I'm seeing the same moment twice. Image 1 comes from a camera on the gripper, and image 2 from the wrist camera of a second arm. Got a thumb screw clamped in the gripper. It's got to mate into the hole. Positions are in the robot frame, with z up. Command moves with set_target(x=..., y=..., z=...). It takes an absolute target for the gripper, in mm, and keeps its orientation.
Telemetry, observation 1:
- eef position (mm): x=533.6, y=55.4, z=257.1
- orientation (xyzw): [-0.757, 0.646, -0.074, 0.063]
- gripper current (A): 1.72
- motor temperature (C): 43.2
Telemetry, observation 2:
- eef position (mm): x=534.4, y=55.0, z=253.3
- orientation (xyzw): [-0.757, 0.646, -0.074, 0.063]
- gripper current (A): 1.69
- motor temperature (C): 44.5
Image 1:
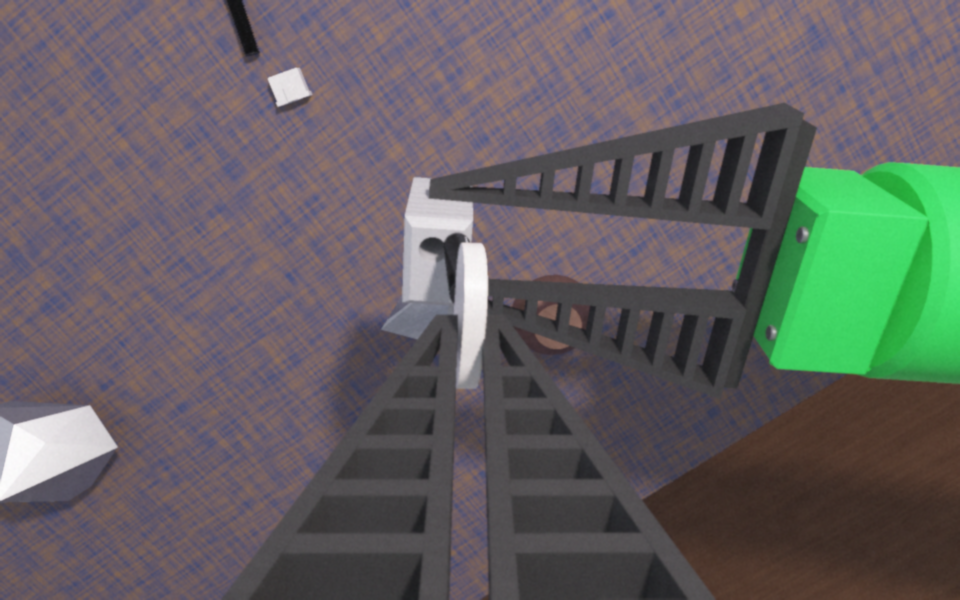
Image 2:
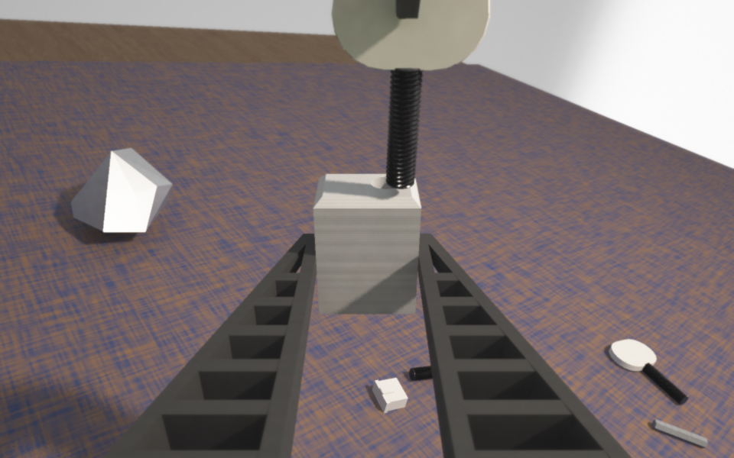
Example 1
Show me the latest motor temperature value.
44.5 C
